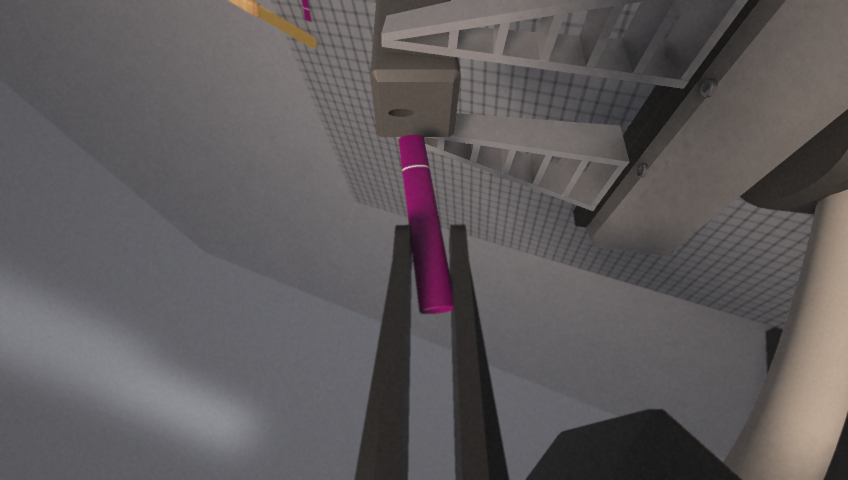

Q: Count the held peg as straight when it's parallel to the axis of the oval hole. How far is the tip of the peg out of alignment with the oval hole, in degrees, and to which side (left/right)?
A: 5 degrees, left
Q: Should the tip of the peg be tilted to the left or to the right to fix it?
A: The tip should be tilted to the right.
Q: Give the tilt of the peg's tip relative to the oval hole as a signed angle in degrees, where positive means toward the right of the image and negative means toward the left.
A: -5°
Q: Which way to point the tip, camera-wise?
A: Toward the camera.
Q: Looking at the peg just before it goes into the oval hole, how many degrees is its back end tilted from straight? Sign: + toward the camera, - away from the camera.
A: +7°
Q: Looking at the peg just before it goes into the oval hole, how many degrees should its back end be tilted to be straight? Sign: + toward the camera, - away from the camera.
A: -7°
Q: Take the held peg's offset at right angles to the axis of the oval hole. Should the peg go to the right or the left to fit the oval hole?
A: It should go to the left.
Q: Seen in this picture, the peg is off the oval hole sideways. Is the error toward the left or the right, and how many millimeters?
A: Toward the right, 3 mm
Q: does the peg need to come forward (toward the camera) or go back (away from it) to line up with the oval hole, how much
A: forward, 2 mm
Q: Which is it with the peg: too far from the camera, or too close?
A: Too far from the camera, 2 mm.
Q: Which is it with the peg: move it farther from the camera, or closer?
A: Move it closer to the camera, 2 mm.
